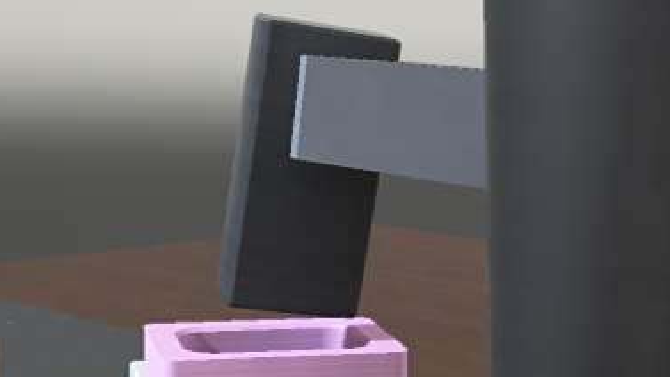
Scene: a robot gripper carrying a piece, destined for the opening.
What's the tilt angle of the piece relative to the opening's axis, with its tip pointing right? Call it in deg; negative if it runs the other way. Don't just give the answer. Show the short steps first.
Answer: Tip at [285, 305]
30 mm back along its center line: [316, 101]
If it were straight, that would be at [285, 97]
The difference has a component of 31.0 px right
At about 7.09 px/mm, that's 31.0 / 7.09 = 4.4 mm
Its upper end leans asin(4.4 / 30) = 8° that way, so its tip points left
Answer: -8
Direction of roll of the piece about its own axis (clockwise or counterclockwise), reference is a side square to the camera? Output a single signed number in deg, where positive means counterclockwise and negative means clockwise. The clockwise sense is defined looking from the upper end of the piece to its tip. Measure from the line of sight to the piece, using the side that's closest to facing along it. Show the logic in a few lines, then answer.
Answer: Across its tip, its midline runs from [224, 299] to [345, 310]
Square to the camera, that would run from [223, 295] to [346, 314]
So it's rolled about 14° counterclockwise
Answer: +14
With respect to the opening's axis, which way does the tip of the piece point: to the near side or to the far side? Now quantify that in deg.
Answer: far side, 3°
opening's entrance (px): [272, 337]
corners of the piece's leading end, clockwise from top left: [219, 290], [337, 302], [353, 319], [230, 307]
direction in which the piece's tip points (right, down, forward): [-0.18, 0.95, 0.24]
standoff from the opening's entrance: 4.9 mm
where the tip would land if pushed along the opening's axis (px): [285, 337]
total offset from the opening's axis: 1.9 mm
